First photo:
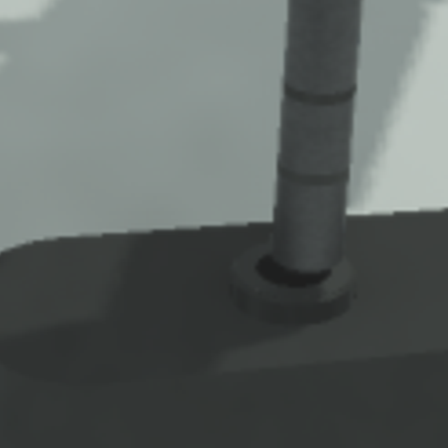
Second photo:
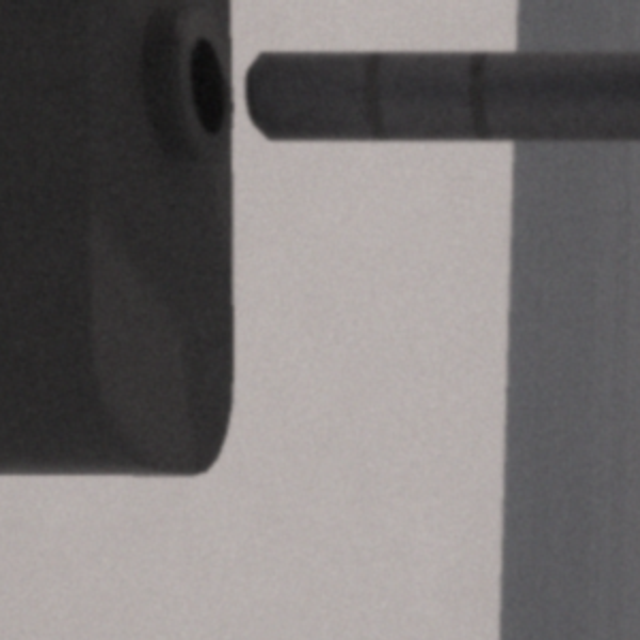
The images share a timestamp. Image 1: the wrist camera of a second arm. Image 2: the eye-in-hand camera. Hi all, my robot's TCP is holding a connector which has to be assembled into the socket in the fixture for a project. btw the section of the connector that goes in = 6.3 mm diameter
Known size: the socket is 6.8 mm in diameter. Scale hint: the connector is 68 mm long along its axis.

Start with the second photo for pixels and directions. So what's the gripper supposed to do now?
Shift the connector 0.07 cm up in the image and 0.32 cm closer to the camera. Then guide it straight in.

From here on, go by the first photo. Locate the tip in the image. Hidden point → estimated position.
(306, 263)

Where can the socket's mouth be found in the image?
(293, 268)

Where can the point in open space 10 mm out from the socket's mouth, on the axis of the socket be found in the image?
(301, 166)

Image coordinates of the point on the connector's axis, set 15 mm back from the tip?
(317, 106)

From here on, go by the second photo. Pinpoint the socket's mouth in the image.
(207, 87)

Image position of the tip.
(254, 96)

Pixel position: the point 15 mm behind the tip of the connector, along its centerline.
(458, 96)

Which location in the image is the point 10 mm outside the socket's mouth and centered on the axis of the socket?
(346, 87)

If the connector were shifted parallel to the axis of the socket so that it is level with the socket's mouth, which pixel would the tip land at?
(223, 96)

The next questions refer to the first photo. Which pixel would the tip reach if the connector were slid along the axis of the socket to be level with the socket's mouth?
(304, 286)

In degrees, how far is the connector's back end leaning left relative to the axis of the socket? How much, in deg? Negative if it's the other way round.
0

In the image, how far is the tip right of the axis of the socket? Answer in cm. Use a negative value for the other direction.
0.11

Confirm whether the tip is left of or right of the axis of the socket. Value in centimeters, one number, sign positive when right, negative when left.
0.11

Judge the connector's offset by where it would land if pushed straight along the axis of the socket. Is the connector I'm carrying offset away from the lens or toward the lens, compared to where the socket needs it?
It's offset toward the lens.

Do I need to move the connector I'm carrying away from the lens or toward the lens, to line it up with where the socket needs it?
I need to move it away from the lens.
